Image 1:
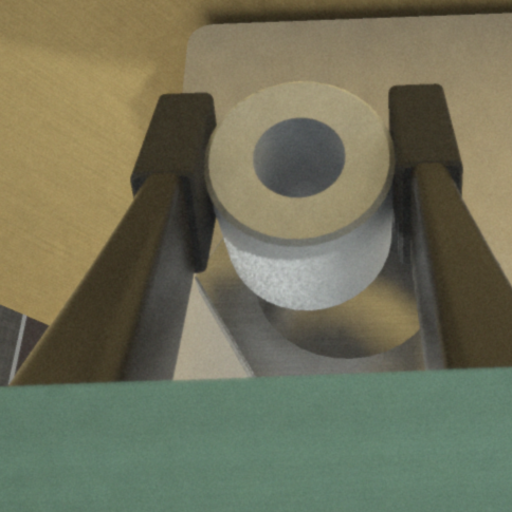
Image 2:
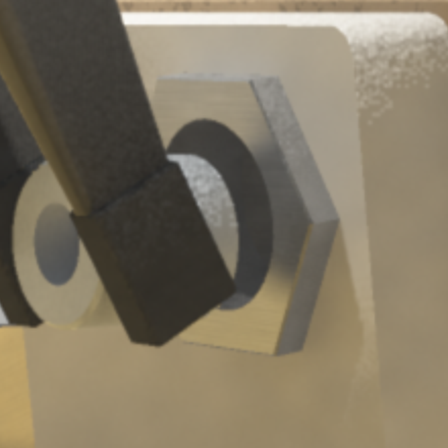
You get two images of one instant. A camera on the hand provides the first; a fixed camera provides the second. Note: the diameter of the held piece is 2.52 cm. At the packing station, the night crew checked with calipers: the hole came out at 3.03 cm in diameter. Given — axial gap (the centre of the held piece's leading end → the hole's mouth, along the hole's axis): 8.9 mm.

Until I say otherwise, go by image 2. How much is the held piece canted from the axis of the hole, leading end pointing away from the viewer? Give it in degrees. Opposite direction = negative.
+1
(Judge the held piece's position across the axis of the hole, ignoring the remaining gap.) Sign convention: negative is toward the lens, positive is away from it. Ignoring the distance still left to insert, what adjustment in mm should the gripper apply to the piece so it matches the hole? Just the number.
5.3
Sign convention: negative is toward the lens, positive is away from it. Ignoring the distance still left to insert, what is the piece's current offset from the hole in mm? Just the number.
-5.3
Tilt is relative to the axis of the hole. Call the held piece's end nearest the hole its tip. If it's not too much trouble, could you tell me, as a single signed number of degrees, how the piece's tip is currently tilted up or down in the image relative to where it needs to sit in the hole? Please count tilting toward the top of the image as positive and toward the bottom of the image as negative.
-6°
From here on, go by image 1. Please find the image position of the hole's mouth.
(347, 270)
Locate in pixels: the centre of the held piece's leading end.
(309, 232)
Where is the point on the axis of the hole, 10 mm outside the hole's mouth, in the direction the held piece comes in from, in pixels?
(346, 237)
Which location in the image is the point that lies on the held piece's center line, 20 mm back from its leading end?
(300, 168)
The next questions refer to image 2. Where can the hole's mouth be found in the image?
(214, 215)
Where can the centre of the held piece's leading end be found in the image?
(188, 237)
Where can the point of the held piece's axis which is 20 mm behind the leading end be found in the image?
(74, 243)
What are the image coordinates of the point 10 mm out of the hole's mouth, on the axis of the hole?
(160, 224)
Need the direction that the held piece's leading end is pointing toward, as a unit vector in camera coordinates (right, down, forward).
[0.70, -0.04, 0.71]
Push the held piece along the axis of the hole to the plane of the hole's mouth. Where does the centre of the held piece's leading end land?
(237, 229)
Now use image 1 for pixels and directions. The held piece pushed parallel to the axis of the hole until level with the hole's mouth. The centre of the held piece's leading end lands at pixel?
(312, 261)
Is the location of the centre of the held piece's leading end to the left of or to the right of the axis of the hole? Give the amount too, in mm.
left, 5.6 mm
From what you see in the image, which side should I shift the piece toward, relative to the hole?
The right
